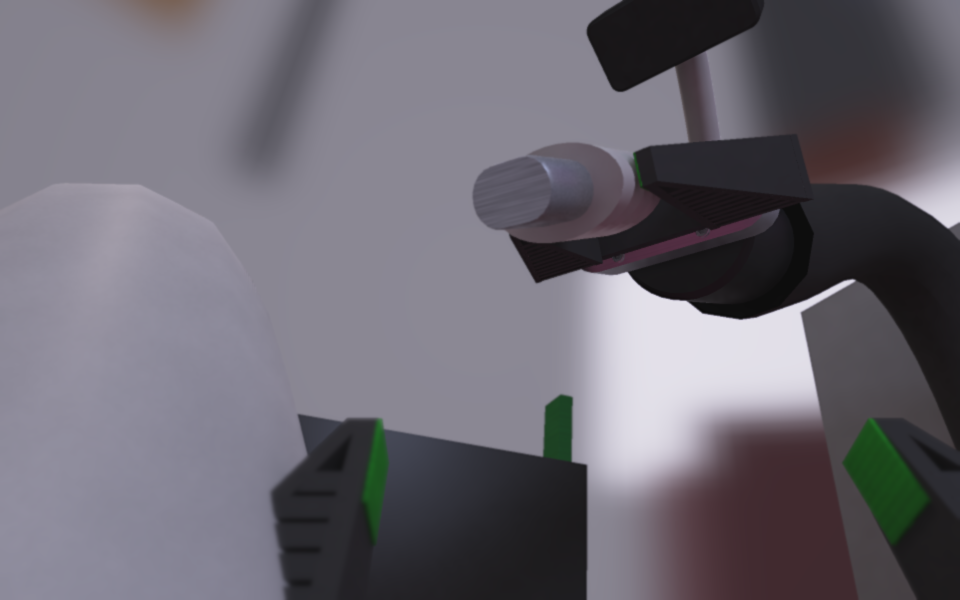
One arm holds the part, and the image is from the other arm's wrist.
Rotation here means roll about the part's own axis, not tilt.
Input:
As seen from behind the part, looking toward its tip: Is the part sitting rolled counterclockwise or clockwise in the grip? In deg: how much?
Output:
7° counterclockwise

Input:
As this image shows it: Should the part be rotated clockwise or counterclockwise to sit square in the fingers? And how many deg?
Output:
7° counterclockwise

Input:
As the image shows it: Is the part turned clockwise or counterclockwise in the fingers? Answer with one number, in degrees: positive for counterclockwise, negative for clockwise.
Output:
-7
